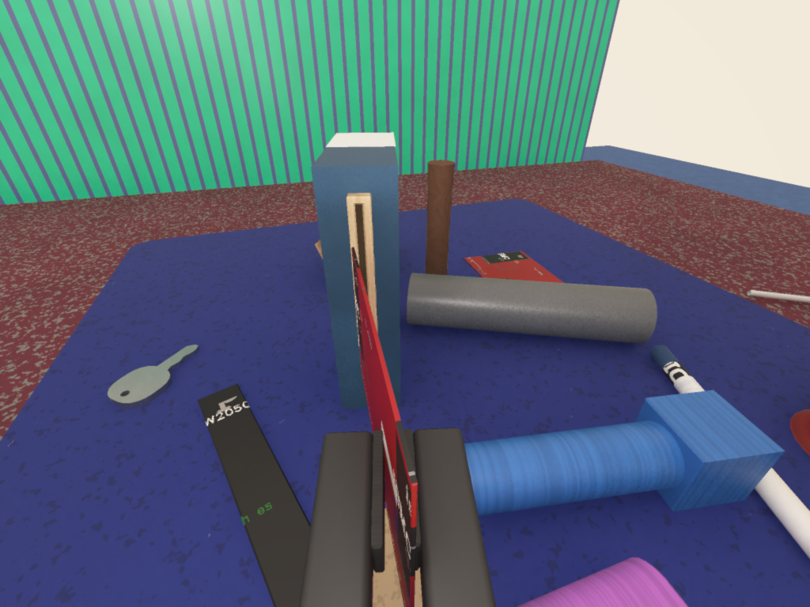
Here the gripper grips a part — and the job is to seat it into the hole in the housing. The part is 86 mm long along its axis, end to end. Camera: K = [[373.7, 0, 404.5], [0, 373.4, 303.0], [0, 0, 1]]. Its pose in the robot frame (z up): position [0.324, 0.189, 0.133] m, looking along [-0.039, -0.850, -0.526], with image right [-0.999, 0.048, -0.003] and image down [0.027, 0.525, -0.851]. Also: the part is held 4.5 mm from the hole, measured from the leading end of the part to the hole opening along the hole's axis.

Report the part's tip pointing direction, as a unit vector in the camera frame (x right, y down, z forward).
[-0.22, -0.51, 0.83]

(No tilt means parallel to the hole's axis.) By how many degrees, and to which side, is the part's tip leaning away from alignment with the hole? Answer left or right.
10 degrees, left

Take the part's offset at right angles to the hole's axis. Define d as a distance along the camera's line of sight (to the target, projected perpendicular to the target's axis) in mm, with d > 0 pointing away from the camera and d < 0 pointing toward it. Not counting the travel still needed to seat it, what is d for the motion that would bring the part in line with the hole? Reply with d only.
-12.1

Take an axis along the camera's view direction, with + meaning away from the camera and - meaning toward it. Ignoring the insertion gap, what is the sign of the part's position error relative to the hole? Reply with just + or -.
+

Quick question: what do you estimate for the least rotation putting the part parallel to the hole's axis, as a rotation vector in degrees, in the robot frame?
[0, 0, -10]

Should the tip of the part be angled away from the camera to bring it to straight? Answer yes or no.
no

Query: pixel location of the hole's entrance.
(364, 281)

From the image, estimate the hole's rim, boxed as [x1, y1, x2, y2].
[354, 204, 371, 342]

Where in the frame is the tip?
(358, 315)

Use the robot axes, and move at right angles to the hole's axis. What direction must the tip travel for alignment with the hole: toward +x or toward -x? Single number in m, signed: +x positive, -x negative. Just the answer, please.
-0.0027

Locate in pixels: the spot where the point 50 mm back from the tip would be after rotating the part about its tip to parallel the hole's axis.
(346, 424)

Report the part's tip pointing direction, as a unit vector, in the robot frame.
[0.17, -0.99, -0.01]

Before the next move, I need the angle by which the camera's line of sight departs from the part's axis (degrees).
33°

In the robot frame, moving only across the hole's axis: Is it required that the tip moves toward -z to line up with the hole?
No

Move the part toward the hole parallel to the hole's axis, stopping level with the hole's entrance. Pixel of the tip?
(358, 308)

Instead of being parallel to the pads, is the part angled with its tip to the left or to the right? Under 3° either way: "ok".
Left

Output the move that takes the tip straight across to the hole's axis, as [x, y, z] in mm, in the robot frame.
[-2.7, 0.0, 11.8]

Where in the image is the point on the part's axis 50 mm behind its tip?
(379, 419)
